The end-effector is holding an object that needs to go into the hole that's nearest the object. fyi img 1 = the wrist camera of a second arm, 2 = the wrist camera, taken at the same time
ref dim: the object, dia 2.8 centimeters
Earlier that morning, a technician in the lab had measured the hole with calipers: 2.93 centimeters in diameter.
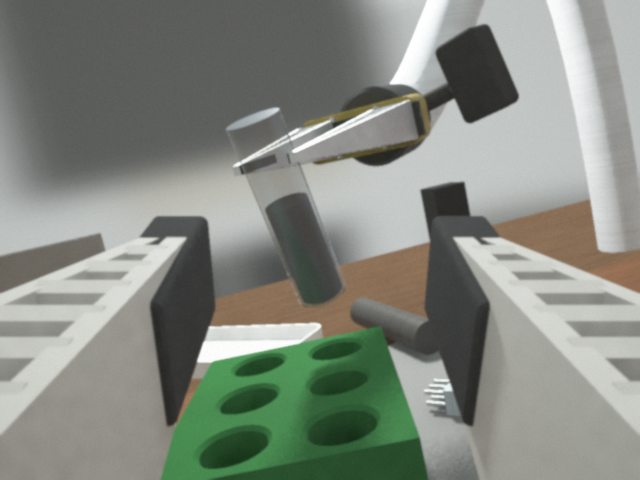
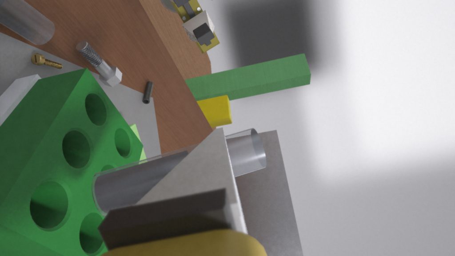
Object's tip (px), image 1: (323, 294)
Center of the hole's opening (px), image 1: (335, 348)
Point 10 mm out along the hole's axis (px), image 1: (332, 332)
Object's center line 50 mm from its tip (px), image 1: (291, 216)
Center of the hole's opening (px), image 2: (53, 203)
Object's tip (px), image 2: (101, 195)
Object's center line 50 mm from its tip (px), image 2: (179, 171)
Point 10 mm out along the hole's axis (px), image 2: (67, 201)
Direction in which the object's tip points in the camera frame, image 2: [-0.95, 0.27, -0.14]
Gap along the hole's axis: 32.9 mm
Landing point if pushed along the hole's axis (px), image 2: (54, 202)
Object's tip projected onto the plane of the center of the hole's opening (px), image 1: (335, 349)
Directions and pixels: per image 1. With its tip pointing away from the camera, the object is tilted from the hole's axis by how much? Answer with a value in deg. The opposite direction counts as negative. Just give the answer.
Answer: 15
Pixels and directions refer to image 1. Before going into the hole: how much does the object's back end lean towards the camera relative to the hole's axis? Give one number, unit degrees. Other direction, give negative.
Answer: 15
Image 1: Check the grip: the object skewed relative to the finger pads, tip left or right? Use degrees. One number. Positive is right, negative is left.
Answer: 0
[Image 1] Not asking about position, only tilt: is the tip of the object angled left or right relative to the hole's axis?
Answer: Right
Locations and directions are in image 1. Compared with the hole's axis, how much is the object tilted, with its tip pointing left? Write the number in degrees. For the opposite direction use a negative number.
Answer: -8
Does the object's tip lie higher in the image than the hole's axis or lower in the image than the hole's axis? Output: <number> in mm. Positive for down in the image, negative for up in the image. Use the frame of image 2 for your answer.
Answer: -0.5
